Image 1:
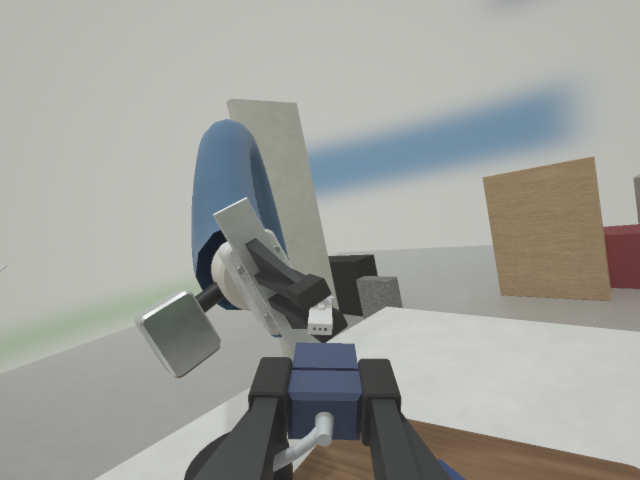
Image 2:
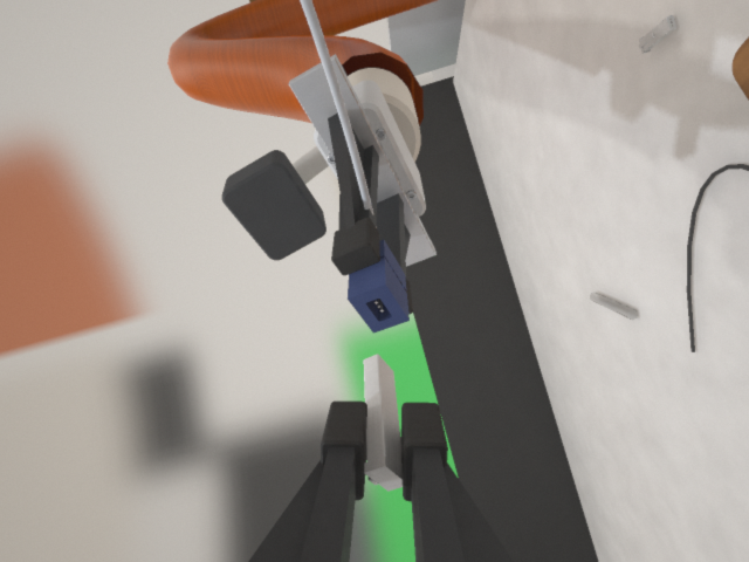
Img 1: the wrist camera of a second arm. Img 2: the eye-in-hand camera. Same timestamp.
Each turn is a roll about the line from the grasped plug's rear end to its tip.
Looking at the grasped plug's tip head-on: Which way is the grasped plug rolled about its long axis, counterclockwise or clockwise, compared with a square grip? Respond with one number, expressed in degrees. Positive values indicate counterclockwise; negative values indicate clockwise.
-29
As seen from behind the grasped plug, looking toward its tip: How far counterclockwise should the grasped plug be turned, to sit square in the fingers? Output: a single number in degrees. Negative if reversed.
-29
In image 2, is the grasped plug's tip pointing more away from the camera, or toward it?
away
